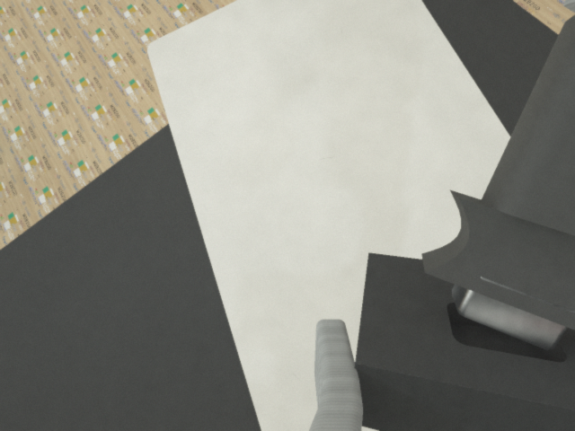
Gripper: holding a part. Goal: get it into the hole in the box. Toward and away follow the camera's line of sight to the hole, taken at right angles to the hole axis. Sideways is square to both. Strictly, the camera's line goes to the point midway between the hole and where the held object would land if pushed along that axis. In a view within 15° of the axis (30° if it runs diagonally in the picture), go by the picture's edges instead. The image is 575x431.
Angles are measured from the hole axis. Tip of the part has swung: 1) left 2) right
1
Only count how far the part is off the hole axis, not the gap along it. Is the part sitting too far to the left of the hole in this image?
Yes
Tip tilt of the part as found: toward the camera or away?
As found, the tip is tilted 17° toward the camera.
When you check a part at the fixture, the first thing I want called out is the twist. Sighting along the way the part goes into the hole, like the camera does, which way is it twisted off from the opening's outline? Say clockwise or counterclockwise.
clockwise
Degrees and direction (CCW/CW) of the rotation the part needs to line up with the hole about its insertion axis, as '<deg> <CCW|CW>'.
5 CCW
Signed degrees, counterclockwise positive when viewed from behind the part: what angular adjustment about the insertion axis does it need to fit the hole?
+5
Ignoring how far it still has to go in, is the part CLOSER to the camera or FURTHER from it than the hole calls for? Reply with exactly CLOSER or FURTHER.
CLOSER
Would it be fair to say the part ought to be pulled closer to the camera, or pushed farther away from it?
pushed
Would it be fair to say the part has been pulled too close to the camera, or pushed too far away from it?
pulled
